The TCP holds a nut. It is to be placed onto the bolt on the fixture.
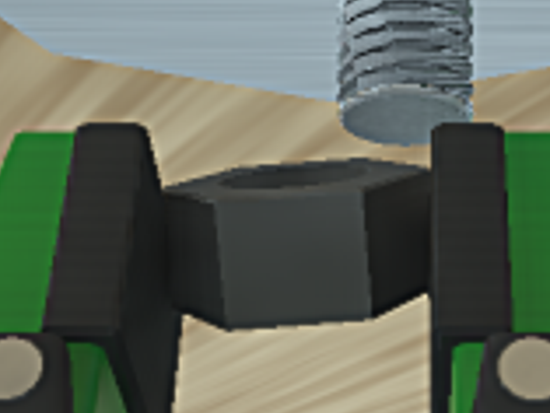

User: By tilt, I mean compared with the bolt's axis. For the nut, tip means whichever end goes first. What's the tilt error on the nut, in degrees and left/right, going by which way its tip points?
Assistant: 6° left

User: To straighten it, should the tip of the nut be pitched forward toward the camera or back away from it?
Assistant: The tip should be pitched back away from the camera.

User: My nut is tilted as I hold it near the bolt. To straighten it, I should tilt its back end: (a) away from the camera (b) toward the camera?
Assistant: b

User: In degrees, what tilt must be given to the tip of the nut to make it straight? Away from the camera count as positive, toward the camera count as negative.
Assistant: +30°

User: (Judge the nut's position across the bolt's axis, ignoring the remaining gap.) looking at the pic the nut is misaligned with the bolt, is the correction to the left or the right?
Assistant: to the right

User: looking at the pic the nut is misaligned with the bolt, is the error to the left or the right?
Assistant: to the left

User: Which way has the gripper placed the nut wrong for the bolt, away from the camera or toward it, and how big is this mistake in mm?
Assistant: Toward the camera, 3.3 mm.

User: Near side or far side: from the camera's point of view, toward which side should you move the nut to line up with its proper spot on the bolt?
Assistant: Far side
